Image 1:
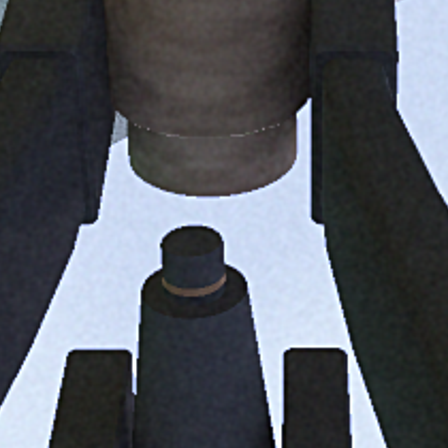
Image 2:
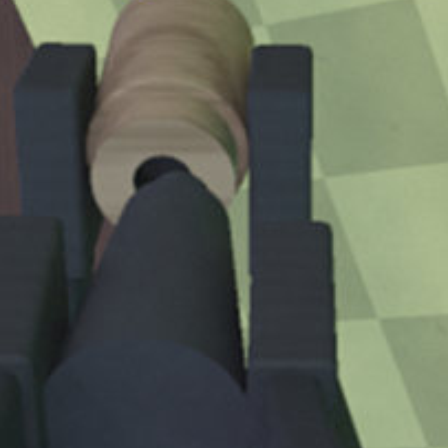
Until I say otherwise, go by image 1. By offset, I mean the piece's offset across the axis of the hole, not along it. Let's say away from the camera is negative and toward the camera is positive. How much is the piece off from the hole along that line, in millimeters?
-6.4 mm
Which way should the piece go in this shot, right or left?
It should go right.
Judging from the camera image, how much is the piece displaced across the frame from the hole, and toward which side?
2.6 mm toward the left
